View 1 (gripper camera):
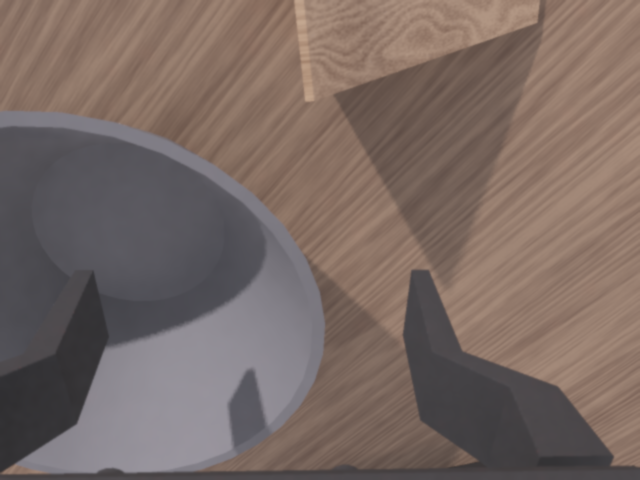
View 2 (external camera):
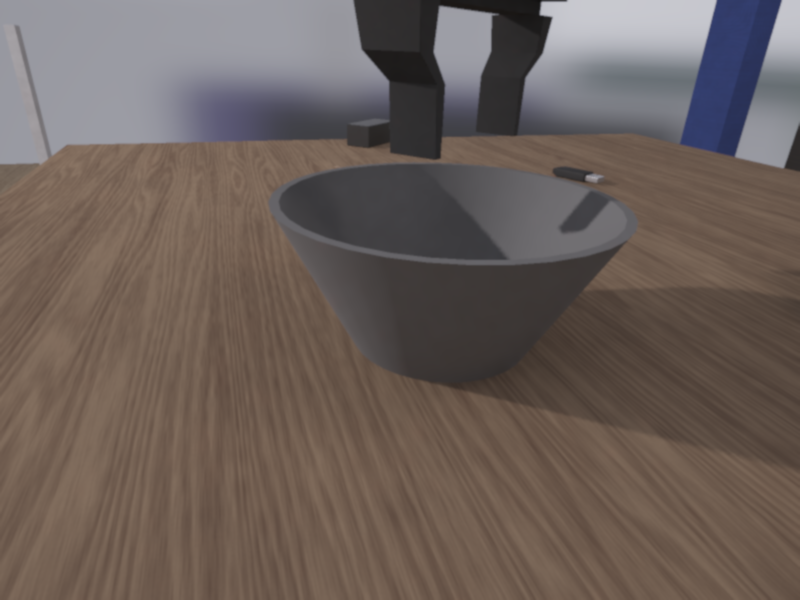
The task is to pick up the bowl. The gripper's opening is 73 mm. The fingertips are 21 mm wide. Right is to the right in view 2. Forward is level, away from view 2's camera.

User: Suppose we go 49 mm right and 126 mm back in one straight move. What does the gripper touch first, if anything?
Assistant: Nothing
